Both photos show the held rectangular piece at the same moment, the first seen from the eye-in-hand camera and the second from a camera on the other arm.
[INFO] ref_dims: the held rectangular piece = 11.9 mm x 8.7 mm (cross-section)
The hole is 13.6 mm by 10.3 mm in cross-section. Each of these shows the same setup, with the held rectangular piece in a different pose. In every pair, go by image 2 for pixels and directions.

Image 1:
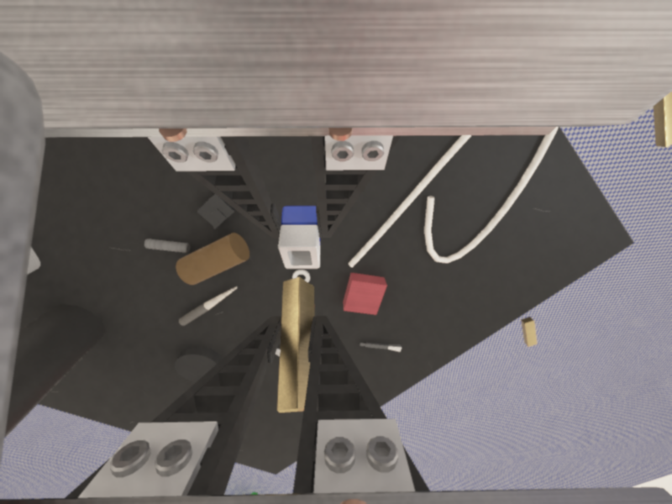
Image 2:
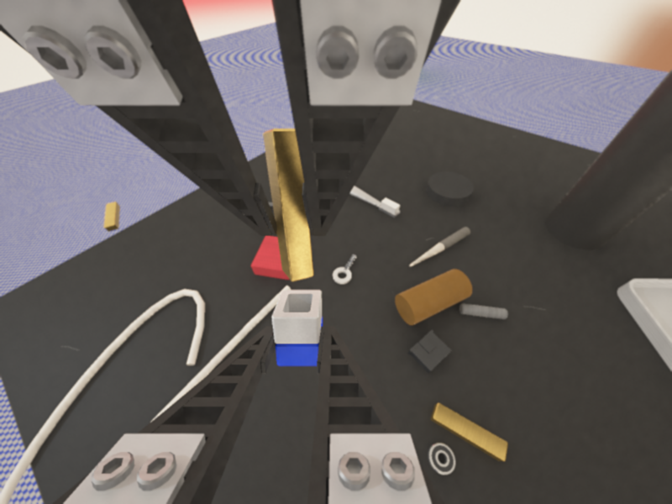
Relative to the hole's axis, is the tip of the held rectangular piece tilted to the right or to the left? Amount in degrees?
right, 3°
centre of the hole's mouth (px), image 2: (298, 302)
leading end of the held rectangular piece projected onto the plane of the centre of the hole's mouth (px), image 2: (299, 300)
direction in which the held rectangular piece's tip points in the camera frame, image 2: [0.05, 0.92, 0.39]
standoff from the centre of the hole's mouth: 11.6 mm

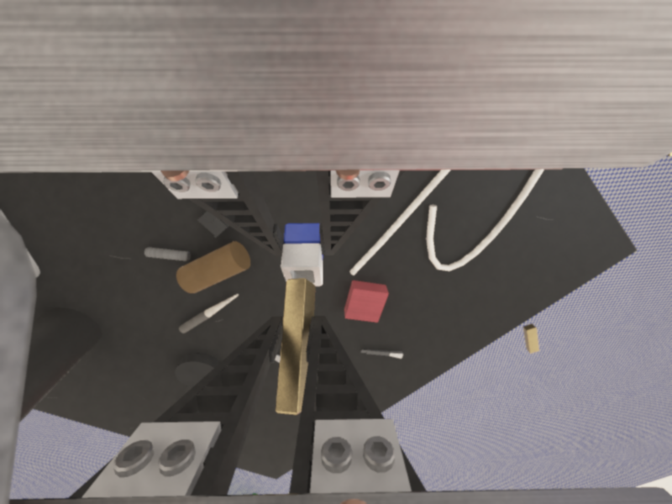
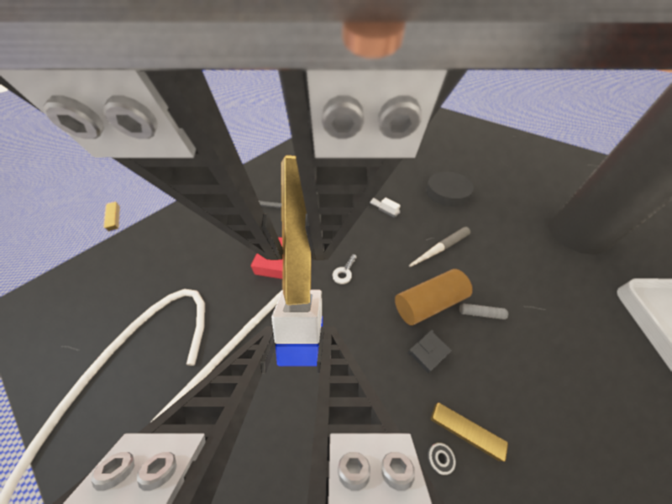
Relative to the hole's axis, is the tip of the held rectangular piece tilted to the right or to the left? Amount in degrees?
left, 4°
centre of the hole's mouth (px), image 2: (298, 302)
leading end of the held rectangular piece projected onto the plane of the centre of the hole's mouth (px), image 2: (296, 308)
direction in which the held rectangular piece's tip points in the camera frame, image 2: [-0.03, 0.98, 0.21]
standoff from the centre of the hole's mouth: 4.0 mm
